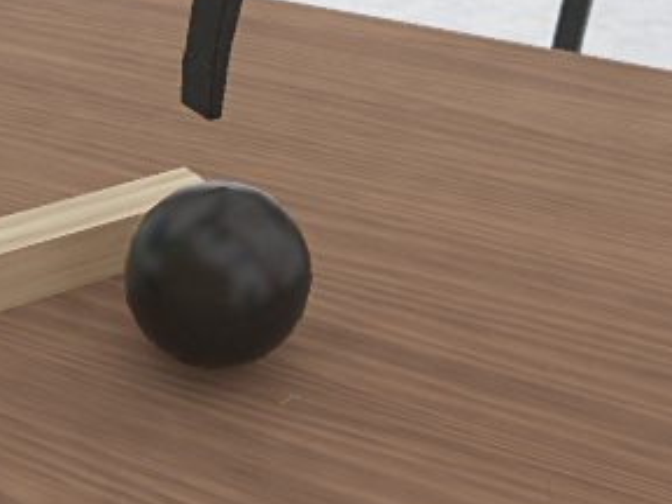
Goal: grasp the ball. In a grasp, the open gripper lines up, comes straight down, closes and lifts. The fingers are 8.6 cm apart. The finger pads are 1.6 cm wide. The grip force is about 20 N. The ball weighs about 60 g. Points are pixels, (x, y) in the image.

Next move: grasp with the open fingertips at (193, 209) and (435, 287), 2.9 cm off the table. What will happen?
A finger catches its edge, and pushes it aside.
